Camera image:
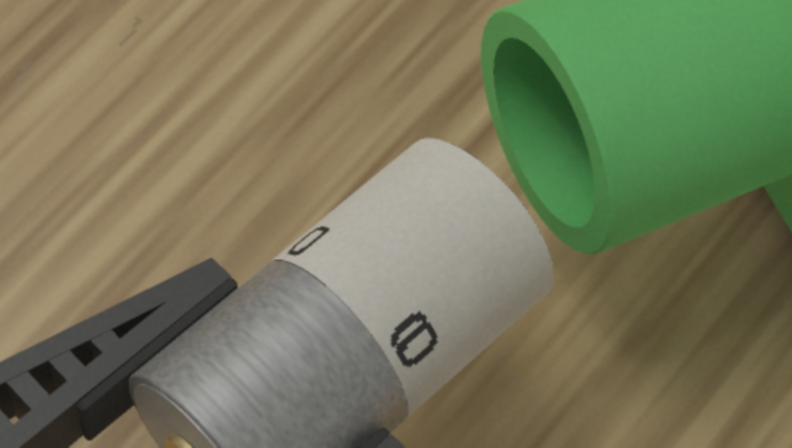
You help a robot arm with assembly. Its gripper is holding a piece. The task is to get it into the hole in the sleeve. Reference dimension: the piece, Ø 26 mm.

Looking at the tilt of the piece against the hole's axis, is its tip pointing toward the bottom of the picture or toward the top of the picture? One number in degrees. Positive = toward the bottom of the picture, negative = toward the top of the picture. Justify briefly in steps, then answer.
Tip at (481, 217)
30 mm back along its center line: (314, 359)
If it were straight, that would be at (272, 300)
The difference has a component of 69.6 px toward the bottom of the picture
At about 7.96 px/mm, that's 69.6 / 7.96 = 8.7 mm
Its tail end leans asin(8.7 / 30) = 17° that way, so its tip points toward the top of the picture
Answer: -17
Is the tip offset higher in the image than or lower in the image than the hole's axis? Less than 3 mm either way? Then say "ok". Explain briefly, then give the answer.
Tip at (481, 217), hole at (542, 132)
Gap along the axis ≈ 11.0 mm
Pushed straight in, it lands at (555, 187)
Its miss has a component of 56.0 px toward the bottom of the picture
Scale that way ≈ 7.65 px/mm
Offset = 56.0 / 7.65 = 7.3 mm
Answer: Lower
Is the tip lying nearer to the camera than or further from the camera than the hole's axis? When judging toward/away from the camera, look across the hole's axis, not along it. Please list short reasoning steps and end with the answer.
Tip at (481, 217), hole at (542, 132)
Gap along the axis ≈ 11.0 mm
Pushed straight in, it lands at (555, 187)
Its miss has a component of 8.6 px further from the camera
Scale that way ≈ 2.7 px/mm
Offset = 8.6 / 2.7 = 3.2 mm
Answer: Further
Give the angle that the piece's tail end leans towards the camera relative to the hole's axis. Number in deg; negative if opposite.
7
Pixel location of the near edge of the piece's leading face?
(521, 199)
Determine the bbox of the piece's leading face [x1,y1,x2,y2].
[410, 136, 555, 296]
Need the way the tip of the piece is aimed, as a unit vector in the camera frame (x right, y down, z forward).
[0.74, -0.57, 0.34]
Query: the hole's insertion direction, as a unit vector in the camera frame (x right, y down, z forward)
[0.92, -0.34, 0.21]
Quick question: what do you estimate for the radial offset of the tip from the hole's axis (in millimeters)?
8.0
